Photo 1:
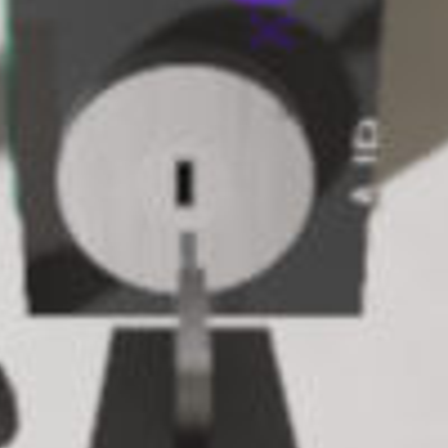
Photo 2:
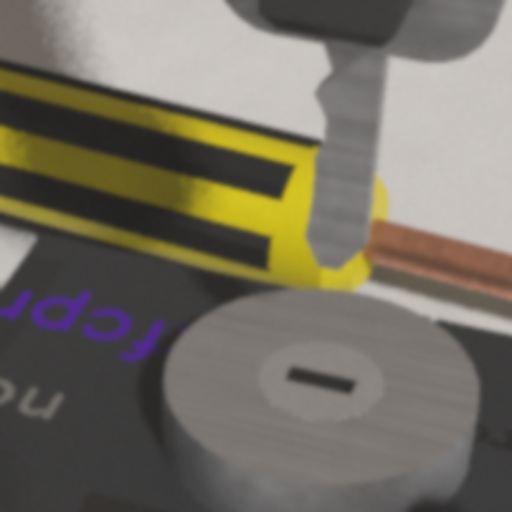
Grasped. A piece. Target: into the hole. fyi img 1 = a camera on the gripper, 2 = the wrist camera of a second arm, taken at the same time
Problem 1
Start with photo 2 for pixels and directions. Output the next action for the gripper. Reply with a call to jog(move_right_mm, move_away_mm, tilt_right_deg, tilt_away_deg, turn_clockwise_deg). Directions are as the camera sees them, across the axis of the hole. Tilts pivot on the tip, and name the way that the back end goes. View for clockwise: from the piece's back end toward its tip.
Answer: jog(0.0, -0.2, 0, 0, 0)
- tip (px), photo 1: (188, 238)
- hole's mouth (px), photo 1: (185, 183)
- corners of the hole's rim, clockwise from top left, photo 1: (175, 158), (195, 158), (195, 208), (175, 208)
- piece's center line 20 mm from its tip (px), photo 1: (189, 334)
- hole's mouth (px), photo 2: (320, 380)
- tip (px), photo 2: (331, 263)
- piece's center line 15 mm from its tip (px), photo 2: (344, 122)
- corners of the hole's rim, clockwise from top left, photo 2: (291, 365), (357, 380), (350, 395), (283, 380)
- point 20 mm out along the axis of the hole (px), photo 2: (336, 207)
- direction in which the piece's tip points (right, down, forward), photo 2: [0.01, 0.72, 0.69]
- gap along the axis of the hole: 13.8 mm
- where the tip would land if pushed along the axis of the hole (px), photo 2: (320, 379)
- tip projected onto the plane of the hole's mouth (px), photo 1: (186, 183)

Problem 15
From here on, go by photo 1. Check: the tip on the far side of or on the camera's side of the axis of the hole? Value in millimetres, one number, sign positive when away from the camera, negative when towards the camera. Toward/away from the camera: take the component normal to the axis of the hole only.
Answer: 0.0
